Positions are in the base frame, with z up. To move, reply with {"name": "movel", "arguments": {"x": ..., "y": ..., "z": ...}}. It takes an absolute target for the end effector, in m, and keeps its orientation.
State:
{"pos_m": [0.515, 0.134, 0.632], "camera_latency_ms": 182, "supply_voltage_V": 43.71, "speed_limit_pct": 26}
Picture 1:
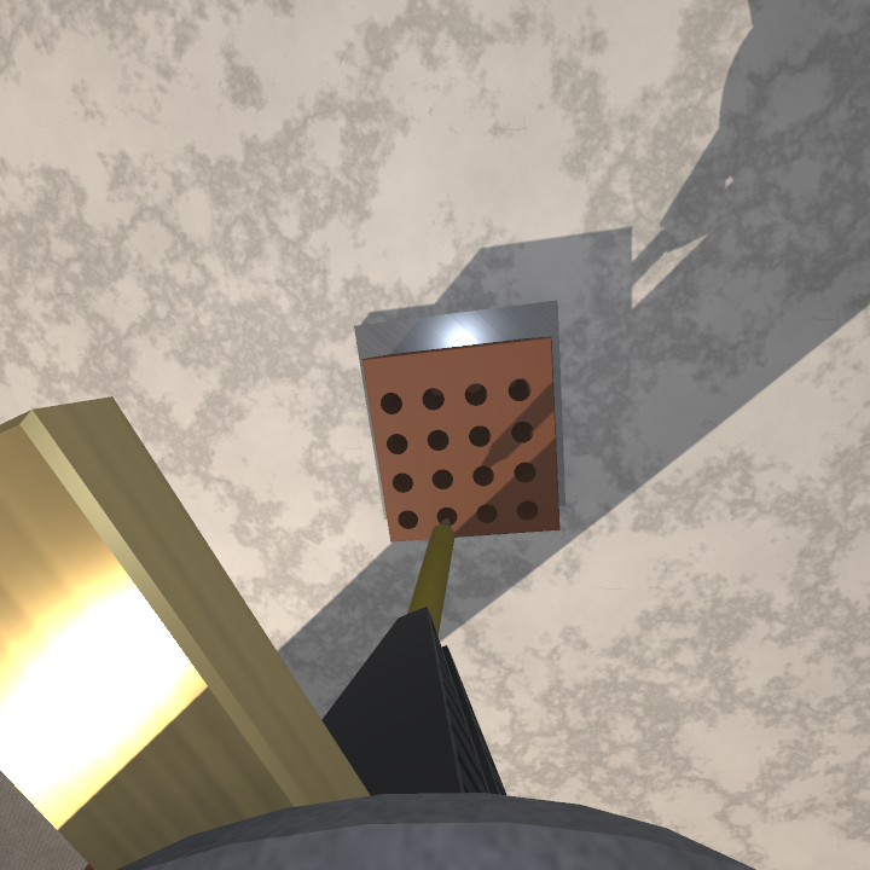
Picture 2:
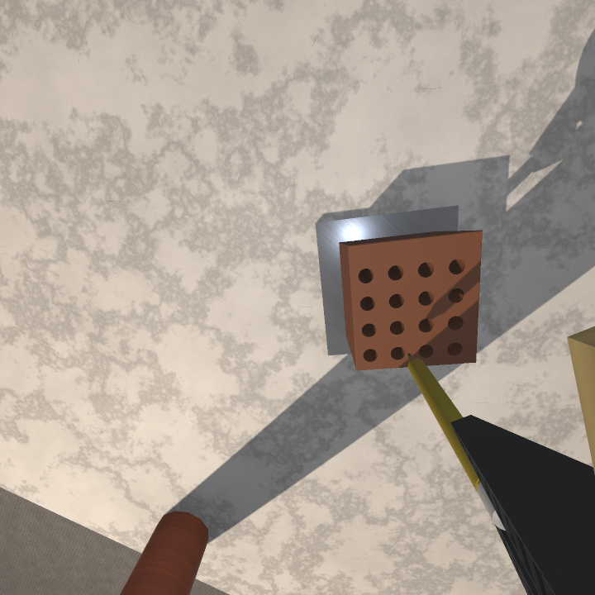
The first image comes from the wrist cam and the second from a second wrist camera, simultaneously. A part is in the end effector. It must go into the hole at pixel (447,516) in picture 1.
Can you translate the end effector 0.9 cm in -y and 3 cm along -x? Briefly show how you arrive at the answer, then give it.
Now at [0.515, 0.134, 0.632]
Move by [-0.030, -0.009, 0.000]
x: 0.515 - 0.030 = 0.485
y: 0.134 - 0.009 = 0.125
z: 0.632 + 0.000 = 0.632
Answer: {"name": "movel", "arguments": {"x": 0.485, "y": 0.125, "z": 0.632}}
